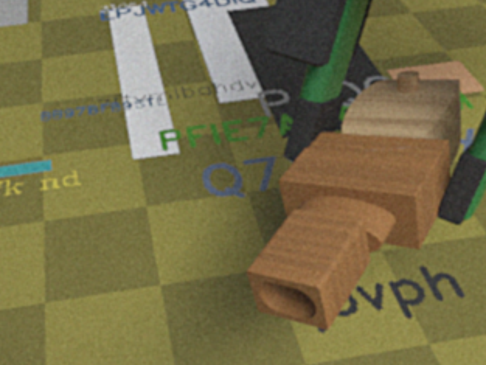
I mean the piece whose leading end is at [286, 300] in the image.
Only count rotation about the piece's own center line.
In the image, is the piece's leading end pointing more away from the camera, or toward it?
Toward
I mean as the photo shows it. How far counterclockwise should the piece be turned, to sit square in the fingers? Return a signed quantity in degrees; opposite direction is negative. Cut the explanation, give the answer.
-18
